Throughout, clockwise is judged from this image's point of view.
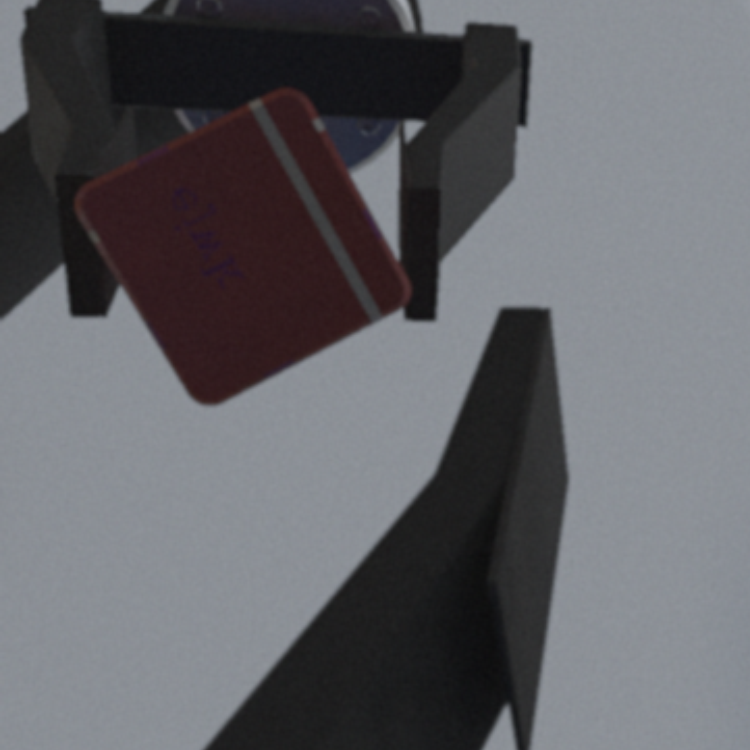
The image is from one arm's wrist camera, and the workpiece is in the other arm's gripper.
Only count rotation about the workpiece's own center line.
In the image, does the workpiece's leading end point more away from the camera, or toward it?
Toward

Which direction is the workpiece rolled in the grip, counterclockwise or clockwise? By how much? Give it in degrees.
29° counterclockwise
